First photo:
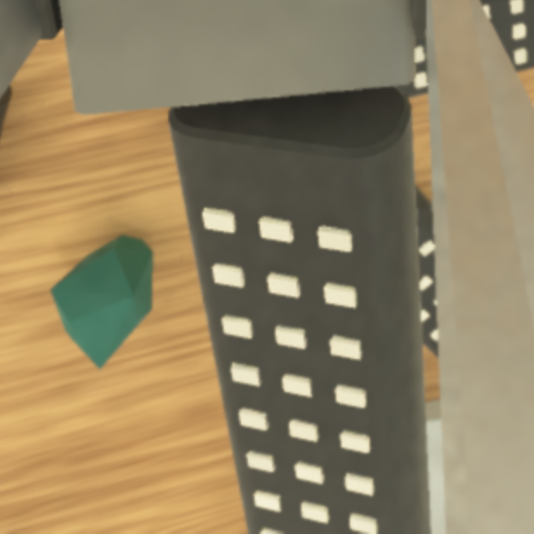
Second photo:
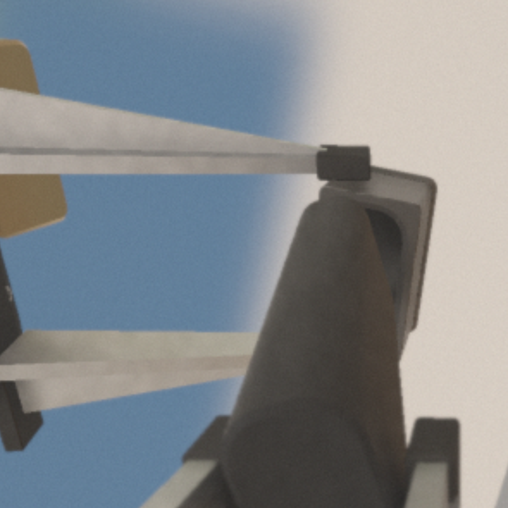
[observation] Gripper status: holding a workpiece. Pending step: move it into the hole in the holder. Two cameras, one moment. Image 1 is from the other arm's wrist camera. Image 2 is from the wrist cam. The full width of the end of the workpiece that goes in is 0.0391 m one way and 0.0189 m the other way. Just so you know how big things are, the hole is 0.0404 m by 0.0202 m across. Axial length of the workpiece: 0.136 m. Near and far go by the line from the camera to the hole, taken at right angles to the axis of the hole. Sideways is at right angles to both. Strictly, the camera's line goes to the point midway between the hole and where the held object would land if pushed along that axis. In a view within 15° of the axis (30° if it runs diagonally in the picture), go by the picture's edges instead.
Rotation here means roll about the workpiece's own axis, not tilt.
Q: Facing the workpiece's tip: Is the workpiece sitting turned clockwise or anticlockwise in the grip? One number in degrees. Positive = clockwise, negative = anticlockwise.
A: 13

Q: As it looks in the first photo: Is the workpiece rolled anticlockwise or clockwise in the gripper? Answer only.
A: Clockwise

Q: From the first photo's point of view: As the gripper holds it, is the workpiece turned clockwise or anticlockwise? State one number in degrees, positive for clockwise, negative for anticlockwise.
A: 13

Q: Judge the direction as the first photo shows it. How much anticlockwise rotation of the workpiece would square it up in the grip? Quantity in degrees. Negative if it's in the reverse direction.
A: 13

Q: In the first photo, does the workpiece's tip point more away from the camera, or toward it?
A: Toward
